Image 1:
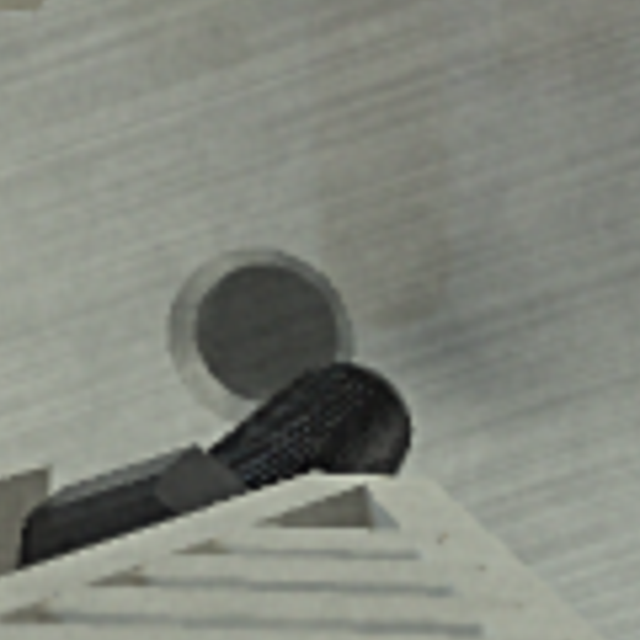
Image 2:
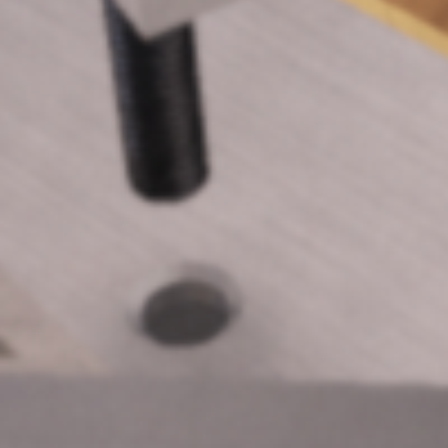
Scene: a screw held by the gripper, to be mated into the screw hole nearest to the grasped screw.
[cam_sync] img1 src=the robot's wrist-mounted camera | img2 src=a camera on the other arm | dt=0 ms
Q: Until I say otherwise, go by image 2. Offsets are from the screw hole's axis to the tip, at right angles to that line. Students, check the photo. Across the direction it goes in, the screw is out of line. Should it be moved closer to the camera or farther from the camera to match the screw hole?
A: Closer

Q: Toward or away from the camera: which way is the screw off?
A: Away from the camera
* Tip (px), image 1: x=346, y=426
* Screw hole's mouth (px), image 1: x=260, y=338
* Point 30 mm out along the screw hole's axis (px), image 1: x=32, y=521
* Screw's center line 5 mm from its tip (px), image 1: x=313, y=456
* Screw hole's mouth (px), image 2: x=184, y=304
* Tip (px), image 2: x=168, y=176
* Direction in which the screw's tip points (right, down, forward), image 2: [-0.01, 0.74, 0.67]
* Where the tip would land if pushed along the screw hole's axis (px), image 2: x=177, y=244
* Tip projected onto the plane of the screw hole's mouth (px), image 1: x=386, y=388
